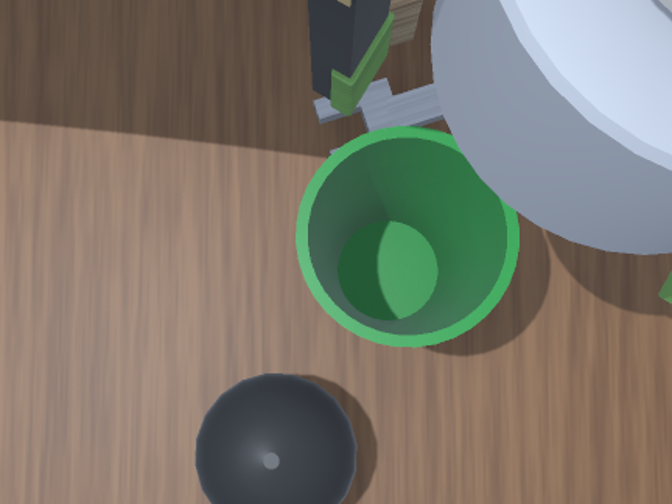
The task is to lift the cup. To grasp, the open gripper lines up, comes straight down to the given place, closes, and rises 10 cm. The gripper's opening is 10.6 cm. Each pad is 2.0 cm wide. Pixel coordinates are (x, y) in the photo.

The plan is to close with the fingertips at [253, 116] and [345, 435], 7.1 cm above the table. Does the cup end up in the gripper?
No.
